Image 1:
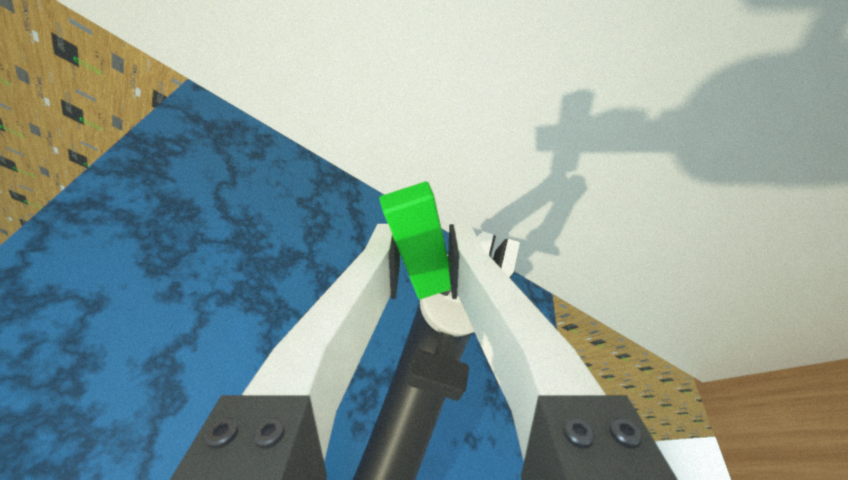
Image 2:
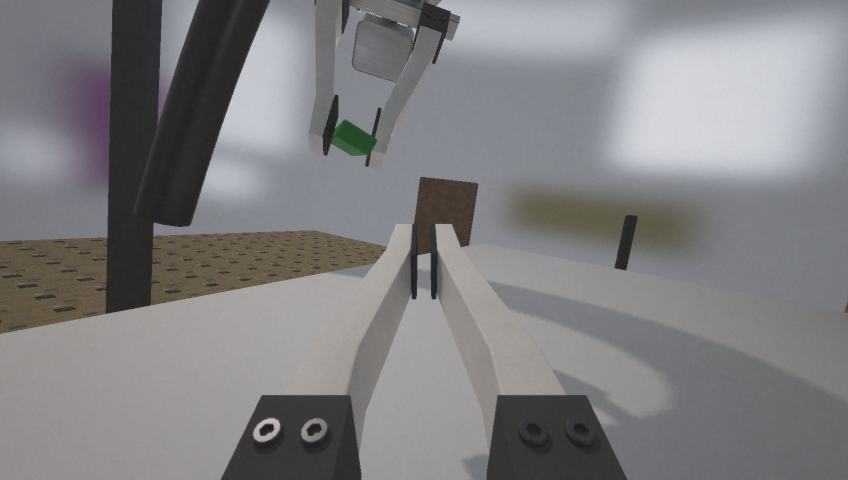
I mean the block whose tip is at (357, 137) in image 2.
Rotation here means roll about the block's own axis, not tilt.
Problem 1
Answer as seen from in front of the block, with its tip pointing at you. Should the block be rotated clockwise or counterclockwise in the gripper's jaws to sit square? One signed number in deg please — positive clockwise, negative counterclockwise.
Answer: -16
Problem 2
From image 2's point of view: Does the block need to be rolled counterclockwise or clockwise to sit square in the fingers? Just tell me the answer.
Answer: Counterclockwise
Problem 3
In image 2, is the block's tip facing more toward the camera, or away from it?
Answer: Toward
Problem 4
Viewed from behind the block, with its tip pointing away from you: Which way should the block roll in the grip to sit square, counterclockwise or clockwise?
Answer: Clockwise
